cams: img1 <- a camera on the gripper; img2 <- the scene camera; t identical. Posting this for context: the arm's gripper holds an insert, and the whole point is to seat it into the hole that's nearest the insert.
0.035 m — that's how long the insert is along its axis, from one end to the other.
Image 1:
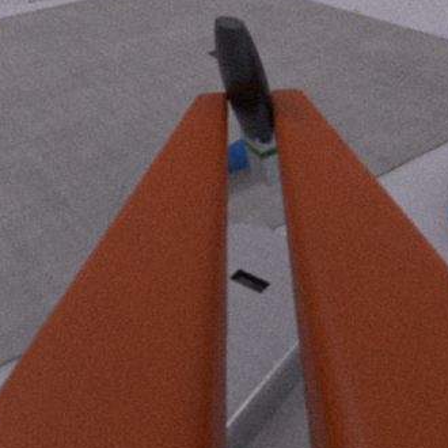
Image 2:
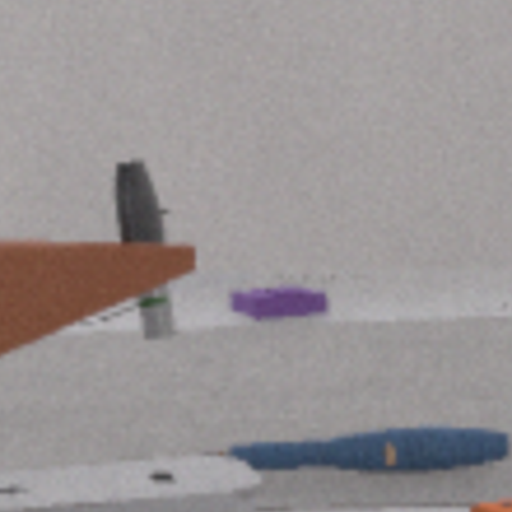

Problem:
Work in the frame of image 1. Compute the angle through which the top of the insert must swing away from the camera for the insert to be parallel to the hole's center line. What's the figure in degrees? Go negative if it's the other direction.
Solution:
-1
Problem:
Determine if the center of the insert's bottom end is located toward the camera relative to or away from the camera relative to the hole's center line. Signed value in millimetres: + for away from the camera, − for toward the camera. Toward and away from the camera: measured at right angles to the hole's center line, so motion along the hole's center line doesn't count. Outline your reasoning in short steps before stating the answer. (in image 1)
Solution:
Image 1: bottom at (268, 176), hole at (249, 280)
Image 2: bottom at (160, 338), hole at (162, 477)
Let g be the gap along the axis, d the offset away from image 1's camera, and s the offset to the right in image 1
s ≈ 5.2 mm
In image 1 it looks 20.2 mm out along the axis: 0.78 g + 0.63 d - 0.01 s = 20.2
In image 2 it looks 1.3 mm across the axis (right is positive): 0.69 d + 0.73 s = 1.3
Solving: g = 28.9 mm, d = -3.6 mm
So: -3.6
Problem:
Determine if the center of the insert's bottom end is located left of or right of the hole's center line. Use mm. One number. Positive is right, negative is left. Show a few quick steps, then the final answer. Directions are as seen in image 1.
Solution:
Bottom at (268, 176), hole at (249, 280)
Gap along the axis ≈ 29.0 mm
Pushed straight in, it lands at (273, 291)
Its miss has a component of 23.1 px right
Scale that way ≈ 4.43 px/mm
Offset = 23.1 / 4.43 = 5.2 mm
So: 5.2
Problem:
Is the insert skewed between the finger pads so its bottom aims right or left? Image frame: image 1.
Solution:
Right
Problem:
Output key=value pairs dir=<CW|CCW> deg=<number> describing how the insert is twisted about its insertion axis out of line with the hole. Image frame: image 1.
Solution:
dir=CW deg=28
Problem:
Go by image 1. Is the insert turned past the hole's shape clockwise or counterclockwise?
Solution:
clockwise
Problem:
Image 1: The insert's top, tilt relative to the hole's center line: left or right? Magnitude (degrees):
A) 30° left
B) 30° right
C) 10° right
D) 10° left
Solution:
D
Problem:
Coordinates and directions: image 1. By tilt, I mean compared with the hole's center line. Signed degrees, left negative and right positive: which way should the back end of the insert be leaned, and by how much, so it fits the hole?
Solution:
+10°
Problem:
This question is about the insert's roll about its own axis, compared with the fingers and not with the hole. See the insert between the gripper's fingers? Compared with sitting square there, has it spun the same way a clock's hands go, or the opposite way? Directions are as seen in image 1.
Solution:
It has spun the opposite way to a clock's hands, by 25°.
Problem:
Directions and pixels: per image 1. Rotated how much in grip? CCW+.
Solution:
+25°
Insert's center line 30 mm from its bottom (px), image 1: (234, 44)
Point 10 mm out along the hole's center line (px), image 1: (247, 243)
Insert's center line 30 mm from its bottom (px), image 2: (134, 187)
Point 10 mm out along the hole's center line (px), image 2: (159, 428)
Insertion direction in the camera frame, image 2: [0.06, 0.99, 0.11]
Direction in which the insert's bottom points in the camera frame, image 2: [0.17, 0.98, -0.04]
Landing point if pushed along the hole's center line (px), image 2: (169, 483)
